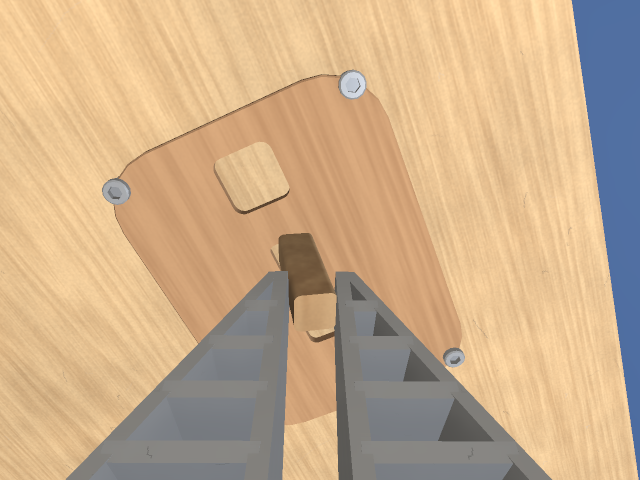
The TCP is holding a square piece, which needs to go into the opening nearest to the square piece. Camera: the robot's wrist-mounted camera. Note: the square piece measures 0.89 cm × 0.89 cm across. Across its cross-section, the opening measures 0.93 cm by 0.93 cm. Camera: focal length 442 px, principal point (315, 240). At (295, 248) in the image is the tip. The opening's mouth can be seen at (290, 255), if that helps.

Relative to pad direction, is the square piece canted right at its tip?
no
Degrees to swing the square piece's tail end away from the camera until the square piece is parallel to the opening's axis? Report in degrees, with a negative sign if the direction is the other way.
-2
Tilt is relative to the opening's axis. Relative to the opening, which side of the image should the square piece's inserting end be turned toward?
Right
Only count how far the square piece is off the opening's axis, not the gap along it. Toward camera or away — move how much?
4.3 mm away from the camera.
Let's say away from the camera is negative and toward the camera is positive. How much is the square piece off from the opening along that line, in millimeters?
+4.3 mm
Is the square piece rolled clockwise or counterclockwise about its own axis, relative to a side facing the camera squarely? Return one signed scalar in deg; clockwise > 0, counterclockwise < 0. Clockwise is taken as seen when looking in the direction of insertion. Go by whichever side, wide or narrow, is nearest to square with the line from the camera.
+15
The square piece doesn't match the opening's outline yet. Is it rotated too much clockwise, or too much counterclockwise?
It's rotated too much clockwise.
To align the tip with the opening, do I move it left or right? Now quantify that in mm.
left, 1.3 mm
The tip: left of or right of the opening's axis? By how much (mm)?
right, 1.3 mm
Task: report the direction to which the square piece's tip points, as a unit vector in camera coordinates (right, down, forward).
[-0.18, -0.44, 0.88]
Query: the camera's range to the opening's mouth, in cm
12.1 cm
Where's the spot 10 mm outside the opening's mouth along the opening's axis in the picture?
(290, 273)
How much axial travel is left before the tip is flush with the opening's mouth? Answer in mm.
4.8 mm
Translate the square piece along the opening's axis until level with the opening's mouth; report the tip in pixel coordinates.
(295, 241)
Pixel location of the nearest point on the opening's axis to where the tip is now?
(290, 263)
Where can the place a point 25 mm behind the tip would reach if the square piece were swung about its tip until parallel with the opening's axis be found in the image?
(296, 300)
